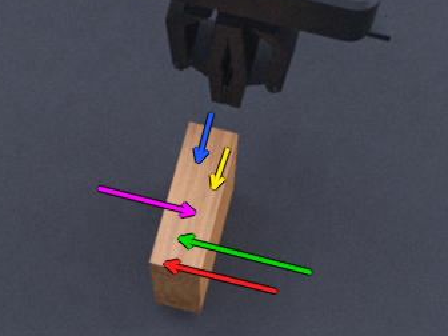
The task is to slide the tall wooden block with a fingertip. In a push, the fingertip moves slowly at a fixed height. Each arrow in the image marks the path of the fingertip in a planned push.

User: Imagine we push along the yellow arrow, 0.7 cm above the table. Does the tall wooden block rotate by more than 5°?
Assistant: No
